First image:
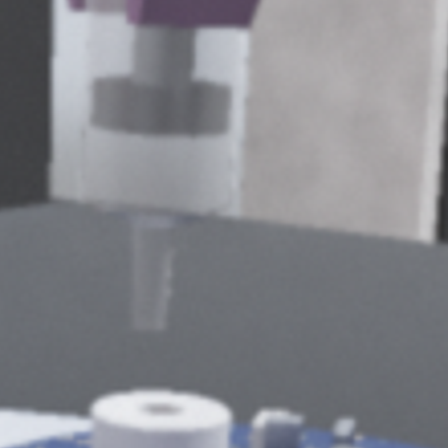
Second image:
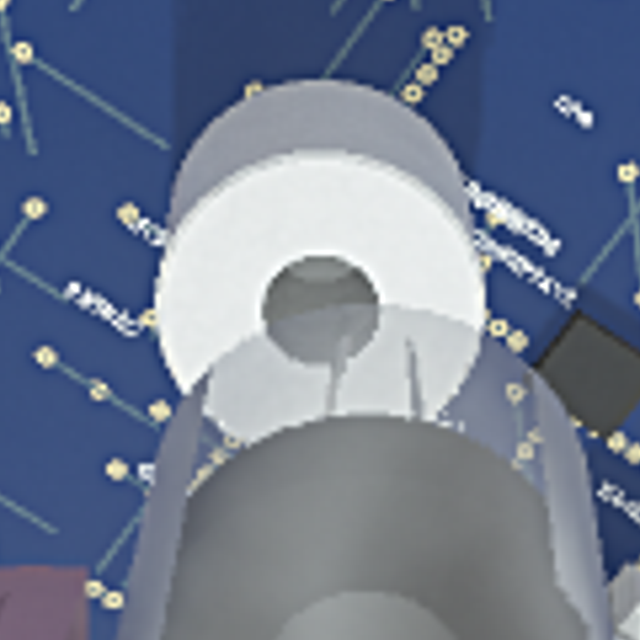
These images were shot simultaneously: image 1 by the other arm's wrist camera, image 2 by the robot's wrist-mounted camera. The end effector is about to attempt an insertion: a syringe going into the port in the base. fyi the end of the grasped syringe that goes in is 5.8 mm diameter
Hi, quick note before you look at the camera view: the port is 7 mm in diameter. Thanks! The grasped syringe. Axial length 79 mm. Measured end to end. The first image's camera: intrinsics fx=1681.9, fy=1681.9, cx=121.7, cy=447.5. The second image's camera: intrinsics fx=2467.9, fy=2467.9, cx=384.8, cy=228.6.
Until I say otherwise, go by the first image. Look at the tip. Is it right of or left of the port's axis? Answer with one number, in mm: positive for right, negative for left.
-2.2
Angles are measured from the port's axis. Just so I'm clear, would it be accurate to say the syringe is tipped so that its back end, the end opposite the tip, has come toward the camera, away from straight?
Yes
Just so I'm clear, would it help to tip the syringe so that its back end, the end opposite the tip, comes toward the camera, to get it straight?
No
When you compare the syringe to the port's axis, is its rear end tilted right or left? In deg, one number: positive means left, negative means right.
-1
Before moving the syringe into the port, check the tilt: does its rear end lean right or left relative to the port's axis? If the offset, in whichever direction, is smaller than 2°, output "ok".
ok
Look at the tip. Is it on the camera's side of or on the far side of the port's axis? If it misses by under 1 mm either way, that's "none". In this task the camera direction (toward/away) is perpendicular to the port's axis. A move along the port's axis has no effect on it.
far side
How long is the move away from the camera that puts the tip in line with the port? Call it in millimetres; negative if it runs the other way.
-2.2
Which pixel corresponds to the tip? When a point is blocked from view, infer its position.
[148, 326]
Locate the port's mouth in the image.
[160, 409]
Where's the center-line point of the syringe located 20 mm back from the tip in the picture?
[156, 183]
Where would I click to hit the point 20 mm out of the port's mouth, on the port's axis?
[166, 267]
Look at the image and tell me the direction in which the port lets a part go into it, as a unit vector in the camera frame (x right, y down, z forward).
[-0.03, 0.96, 0.27]
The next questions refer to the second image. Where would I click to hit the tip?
[375, 365]
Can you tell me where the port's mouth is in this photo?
[320, 311]
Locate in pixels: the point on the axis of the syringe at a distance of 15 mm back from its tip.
[371, 486]
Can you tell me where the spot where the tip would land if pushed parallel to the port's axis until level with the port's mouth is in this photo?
[370, 291]
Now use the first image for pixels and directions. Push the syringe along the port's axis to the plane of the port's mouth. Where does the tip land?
[145, 404]
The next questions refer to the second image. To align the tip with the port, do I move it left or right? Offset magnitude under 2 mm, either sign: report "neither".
left
